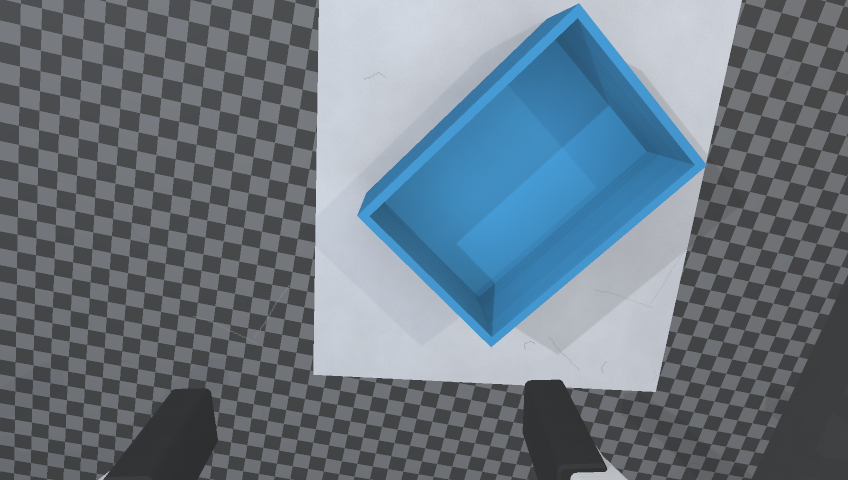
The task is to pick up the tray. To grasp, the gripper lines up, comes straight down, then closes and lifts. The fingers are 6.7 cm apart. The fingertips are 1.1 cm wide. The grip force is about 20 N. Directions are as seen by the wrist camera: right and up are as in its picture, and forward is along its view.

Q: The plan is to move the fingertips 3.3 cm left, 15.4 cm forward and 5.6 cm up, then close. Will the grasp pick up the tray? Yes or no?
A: Yes

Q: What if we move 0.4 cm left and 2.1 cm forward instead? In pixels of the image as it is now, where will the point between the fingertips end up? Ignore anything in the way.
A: (362, 385)

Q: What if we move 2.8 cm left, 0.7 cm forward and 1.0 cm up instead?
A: (252, 359)

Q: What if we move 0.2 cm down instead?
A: (370, 419)

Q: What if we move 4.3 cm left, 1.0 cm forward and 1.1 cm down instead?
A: (192, 445)
